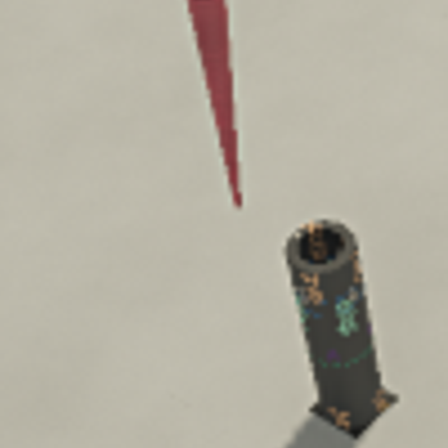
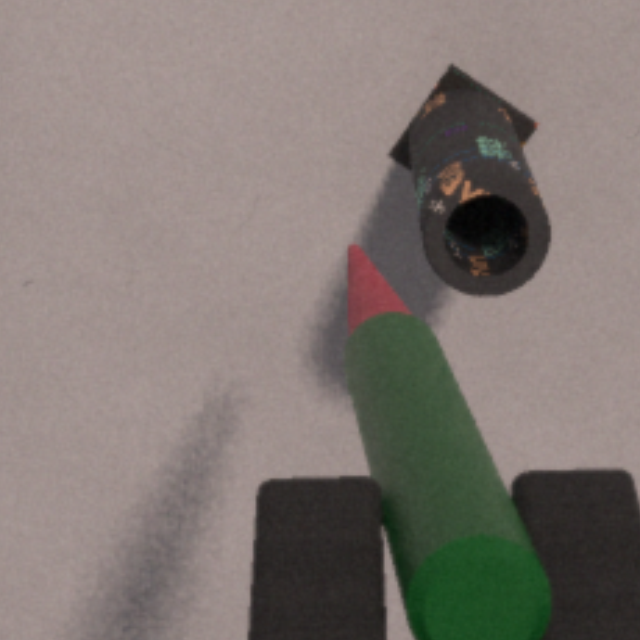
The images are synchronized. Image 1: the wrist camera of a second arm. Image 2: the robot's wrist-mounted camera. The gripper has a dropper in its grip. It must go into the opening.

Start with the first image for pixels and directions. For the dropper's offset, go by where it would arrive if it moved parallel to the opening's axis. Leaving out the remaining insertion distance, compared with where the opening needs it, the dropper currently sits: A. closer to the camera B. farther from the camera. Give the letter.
B
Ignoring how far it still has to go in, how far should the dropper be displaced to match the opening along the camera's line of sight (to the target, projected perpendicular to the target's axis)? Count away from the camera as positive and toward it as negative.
-5.5 mm
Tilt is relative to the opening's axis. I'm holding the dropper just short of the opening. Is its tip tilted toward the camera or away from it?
Toward the camera.
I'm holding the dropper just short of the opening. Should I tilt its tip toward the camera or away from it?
Away from the camera.
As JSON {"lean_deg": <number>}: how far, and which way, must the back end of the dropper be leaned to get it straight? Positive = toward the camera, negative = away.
{"lean_deg": 3}
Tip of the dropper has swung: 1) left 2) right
1
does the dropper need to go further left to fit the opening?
no
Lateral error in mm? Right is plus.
-14.8 mm
